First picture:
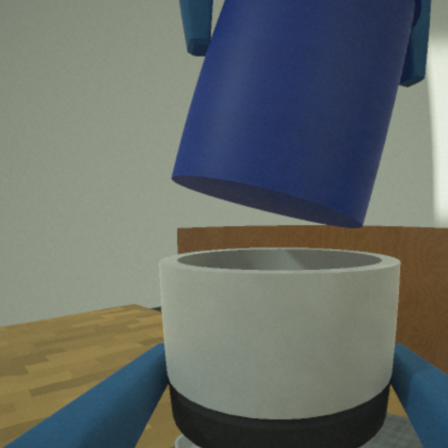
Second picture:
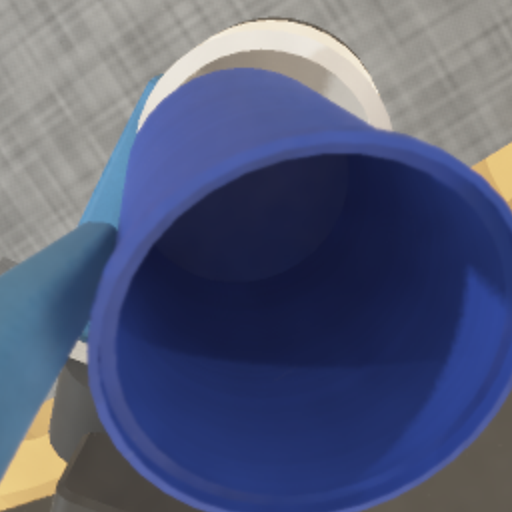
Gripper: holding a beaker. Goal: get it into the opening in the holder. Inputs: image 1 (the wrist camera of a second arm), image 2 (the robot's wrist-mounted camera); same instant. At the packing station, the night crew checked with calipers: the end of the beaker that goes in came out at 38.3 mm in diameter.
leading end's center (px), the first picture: (266, 203)
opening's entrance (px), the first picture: (279, 256)
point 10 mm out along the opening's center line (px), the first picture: (279, 206)
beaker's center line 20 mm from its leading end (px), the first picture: (291, 110)
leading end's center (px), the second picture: (241, 181)
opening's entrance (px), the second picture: (263, 162)
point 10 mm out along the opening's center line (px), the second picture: (259, 178)
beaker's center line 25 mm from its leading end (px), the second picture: (270, 241)
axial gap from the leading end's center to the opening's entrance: 10.7 mm
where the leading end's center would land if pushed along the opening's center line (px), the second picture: (248, 163)
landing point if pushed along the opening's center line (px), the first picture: (266, 257)

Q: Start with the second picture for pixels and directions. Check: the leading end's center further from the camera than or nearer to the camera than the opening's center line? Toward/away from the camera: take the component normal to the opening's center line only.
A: further

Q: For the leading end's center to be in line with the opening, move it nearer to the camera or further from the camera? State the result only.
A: nearer

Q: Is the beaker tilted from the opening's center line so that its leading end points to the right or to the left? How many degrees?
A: left, 14°

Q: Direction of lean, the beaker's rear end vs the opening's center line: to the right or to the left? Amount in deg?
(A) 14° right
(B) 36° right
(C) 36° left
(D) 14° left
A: A

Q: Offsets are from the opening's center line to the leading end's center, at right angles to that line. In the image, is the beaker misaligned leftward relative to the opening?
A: Yes

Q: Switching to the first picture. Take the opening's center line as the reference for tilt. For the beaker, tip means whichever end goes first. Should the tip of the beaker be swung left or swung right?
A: It should be swung right.

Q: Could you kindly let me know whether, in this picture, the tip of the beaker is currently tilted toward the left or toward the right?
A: The tip is tilted toward the left.
